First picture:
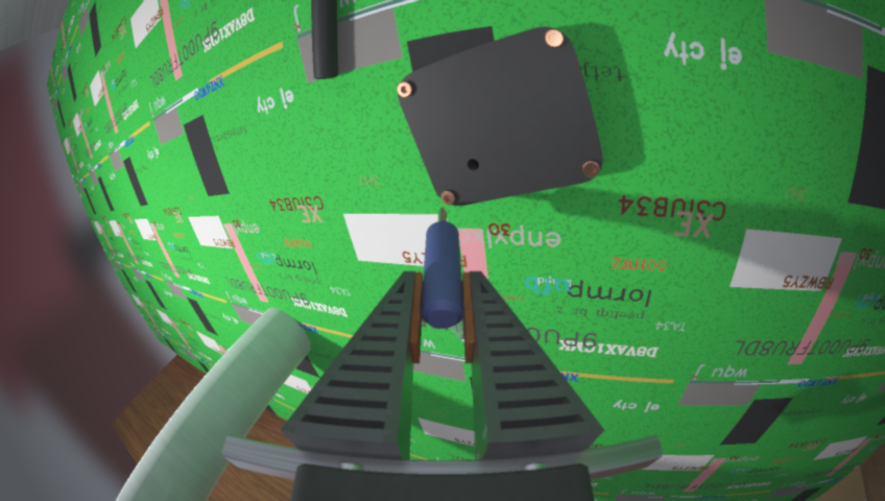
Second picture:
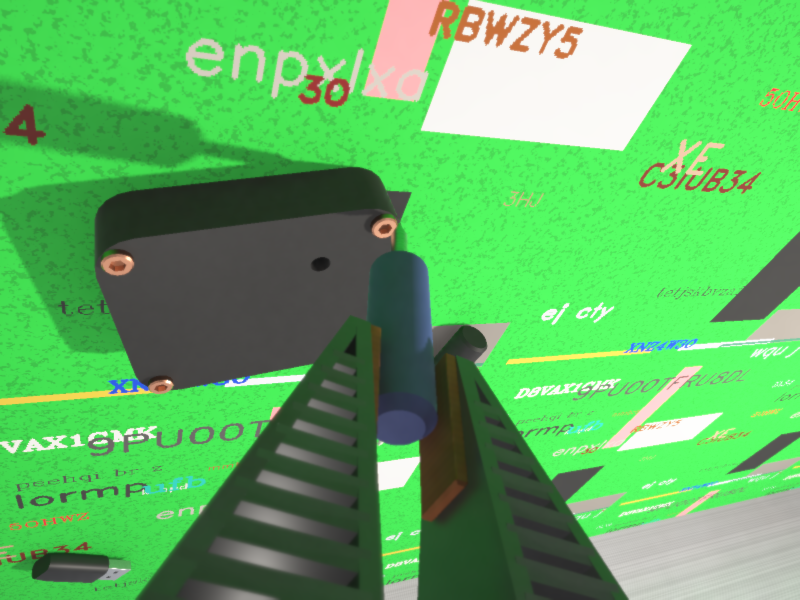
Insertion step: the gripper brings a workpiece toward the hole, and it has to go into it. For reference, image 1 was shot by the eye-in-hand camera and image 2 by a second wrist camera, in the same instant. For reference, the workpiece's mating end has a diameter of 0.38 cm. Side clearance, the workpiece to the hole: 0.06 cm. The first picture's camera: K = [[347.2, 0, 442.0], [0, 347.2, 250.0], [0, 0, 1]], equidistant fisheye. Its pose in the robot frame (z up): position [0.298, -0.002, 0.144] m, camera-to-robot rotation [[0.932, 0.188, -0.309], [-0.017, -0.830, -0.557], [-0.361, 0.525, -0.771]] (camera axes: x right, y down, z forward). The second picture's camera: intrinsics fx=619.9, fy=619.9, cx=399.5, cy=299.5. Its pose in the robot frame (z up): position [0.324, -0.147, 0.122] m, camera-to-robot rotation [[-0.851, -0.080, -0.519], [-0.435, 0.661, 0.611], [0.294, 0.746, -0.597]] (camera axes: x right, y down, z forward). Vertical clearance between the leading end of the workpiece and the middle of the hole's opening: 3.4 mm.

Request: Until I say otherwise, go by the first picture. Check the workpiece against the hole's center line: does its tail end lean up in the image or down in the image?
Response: down
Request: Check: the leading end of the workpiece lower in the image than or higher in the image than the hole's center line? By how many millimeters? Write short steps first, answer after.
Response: Tip at [442, 206], hole at [473, 164]
Gap along the axis ≈ 3.4 mm
Pushed straight in, it lands at [445, 203]
Its miss has a component of 42.6 px down in the image
Scale that way ≈ 2.18 px/mm
Offset = 42.6 / 2.18 = 19.5 mm
=> 19.5 mm lower
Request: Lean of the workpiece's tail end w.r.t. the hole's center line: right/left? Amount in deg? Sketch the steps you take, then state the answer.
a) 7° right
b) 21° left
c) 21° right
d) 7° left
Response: Tip at [442, 206]
50 mm back along its center line: [442, 288]
If it were straight, that would be at [385, 273]
The difference has a component of 53.3 px right
At about 2.96 px/mm, that's 53.3 / 2.96 = 18.0 mm
Its tail end leans asin(18.0 / 50) = 21° that way, so its tip points left
=> c
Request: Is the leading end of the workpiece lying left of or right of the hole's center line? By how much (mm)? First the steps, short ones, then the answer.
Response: Tip at [442, 206], hole at [473, 164]
Gap along the axis ≈ 3.4 mm
Pushed straight in, it lands at [445, 203]
Its miss has a component of 27.1 px left
Scale that way ≈ 2.29 px/mm
Offset = 27.1 / 2.29 = 11.8 mm
=> 11.8 mm left
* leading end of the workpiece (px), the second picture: [399, 223]
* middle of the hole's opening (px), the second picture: [320, 264]
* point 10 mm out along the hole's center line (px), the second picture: [329, 293]
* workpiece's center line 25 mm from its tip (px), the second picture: [399, 286]
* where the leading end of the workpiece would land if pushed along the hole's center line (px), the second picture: [395, 214]
